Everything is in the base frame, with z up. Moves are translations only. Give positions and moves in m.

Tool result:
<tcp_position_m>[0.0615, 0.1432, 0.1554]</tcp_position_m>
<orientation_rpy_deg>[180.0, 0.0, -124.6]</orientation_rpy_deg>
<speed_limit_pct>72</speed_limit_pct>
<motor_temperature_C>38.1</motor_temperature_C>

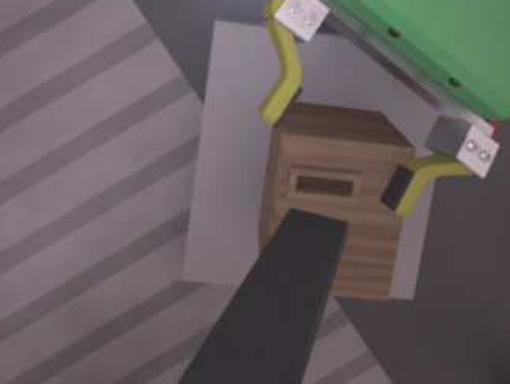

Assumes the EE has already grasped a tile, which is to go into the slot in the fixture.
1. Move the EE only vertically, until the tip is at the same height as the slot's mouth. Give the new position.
[0.0615, 0.1432, 0.1350]
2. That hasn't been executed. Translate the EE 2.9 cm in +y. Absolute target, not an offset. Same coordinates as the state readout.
[0.0615, 0.1722, 0.1554]
